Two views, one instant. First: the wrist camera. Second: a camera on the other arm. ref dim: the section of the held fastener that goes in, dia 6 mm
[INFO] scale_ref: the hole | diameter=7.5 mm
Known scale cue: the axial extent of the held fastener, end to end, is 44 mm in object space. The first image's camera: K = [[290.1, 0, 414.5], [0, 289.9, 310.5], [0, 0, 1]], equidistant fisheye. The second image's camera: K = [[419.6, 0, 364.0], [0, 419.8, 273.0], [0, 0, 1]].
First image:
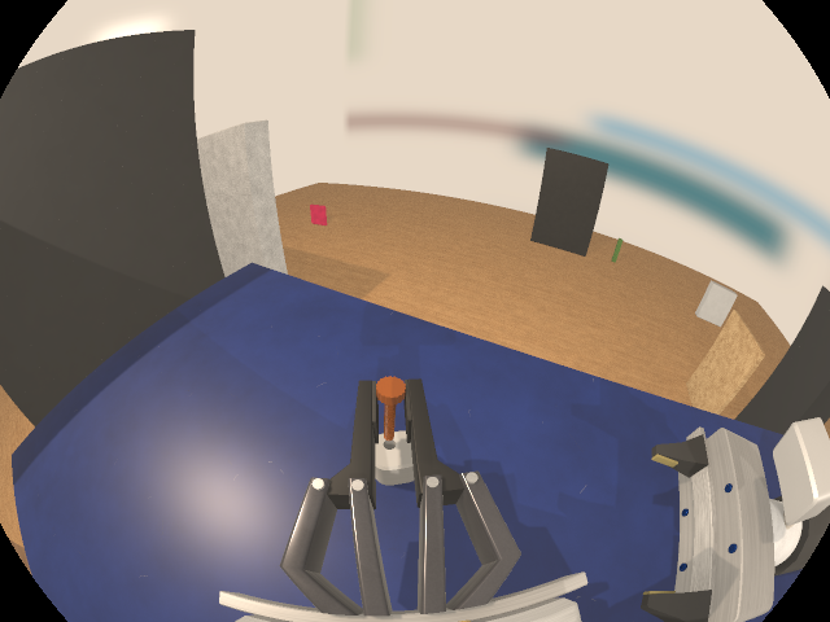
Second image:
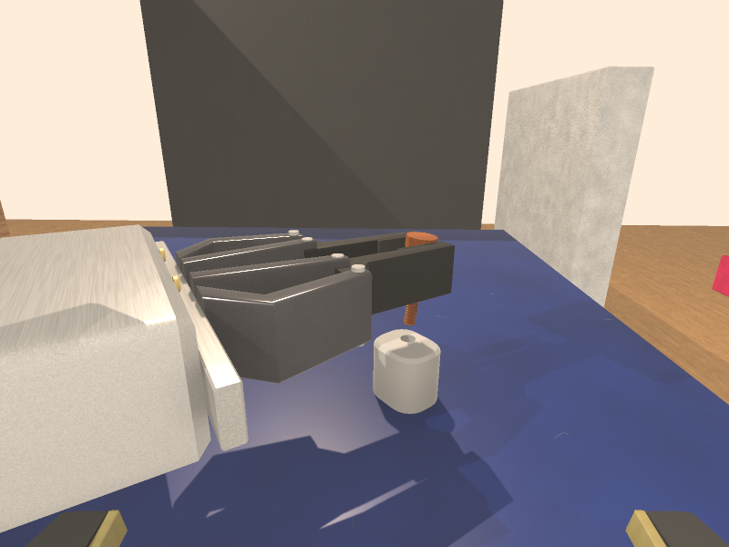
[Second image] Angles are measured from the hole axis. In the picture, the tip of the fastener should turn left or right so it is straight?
right
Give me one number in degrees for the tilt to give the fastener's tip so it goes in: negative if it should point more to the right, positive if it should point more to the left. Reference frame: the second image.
-5°
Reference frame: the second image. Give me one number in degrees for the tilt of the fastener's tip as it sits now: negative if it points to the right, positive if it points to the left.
+5°
